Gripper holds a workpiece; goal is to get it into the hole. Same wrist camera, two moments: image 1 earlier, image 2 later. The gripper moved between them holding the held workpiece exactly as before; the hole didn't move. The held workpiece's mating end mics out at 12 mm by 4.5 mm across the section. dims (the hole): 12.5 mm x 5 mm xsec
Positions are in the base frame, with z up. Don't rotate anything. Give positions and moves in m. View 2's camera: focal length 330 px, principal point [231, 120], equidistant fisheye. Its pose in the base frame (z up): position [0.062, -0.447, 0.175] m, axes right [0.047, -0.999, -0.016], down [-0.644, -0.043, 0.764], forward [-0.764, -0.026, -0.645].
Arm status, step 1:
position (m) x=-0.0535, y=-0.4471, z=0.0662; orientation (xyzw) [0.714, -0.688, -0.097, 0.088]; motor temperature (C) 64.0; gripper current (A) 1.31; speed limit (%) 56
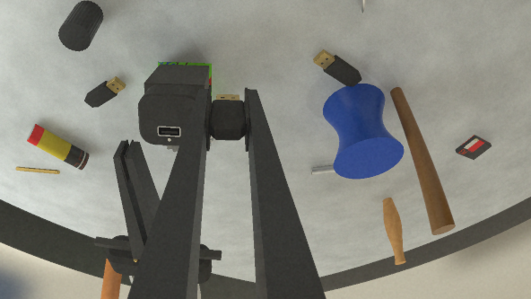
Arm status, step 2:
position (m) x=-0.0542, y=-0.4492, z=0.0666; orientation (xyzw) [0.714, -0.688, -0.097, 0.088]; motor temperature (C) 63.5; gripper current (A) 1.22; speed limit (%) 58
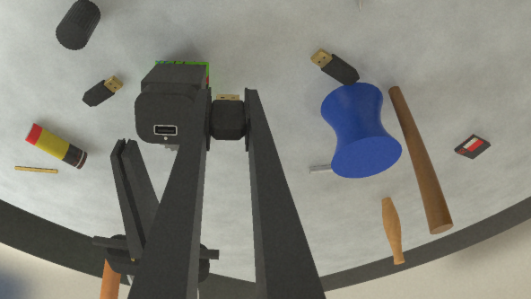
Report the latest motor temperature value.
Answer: 63.5 C
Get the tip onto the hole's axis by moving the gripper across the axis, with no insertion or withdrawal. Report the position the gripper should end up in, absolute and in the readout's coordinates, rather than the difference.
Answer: x=-0.0761, y=-0.4135, z=0.0778
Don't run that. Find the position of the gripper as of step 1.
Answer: x=-0.0535, y=-0.4471, z=0.0662
